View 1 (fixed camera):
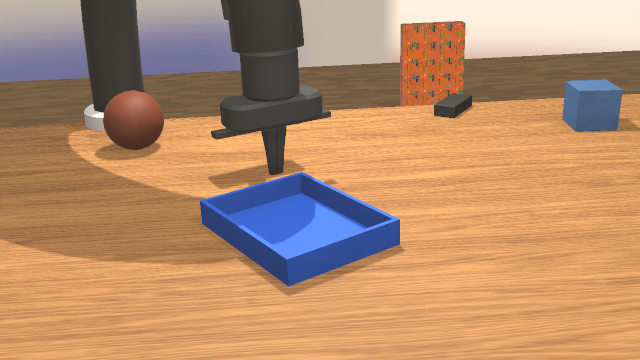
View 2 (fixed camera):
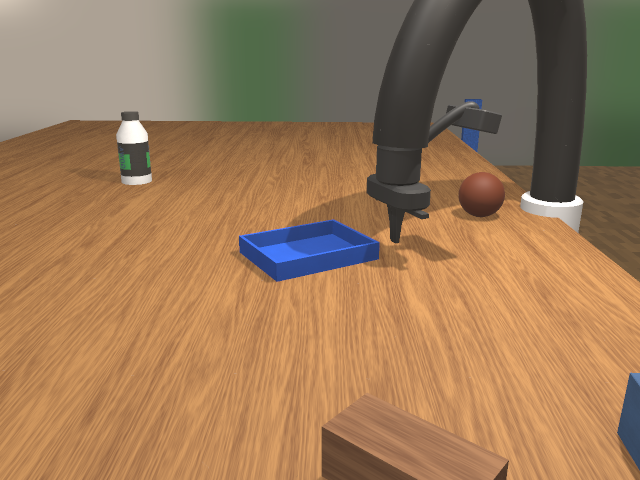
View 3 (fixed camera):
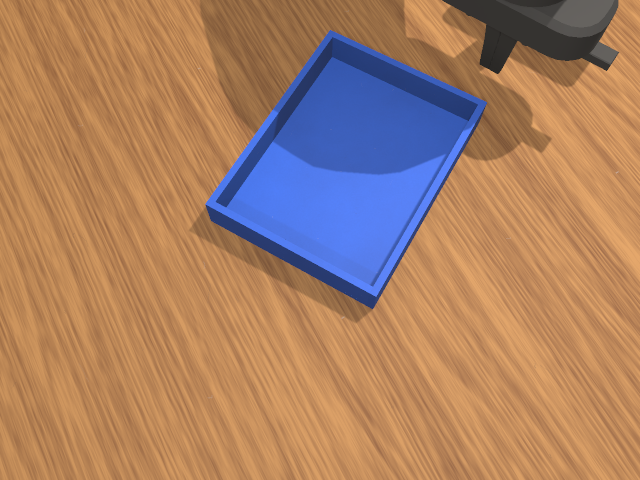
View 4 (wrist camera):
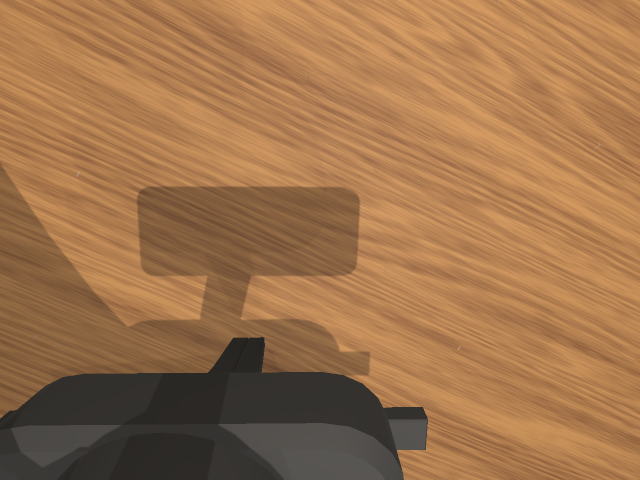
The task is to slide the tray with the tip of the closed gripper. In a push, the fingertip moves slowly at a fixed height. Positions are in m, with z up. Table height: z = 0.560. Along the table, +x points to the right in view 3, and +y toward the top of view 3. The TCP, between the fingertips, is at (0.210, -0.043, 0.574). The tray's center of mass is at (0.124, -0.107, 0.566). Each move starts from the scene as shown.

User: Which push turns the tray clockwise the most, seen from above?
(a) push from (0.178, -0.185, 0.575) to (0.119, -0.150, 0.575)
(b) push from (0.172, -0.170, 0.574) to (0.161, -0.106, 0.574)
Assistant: (a)
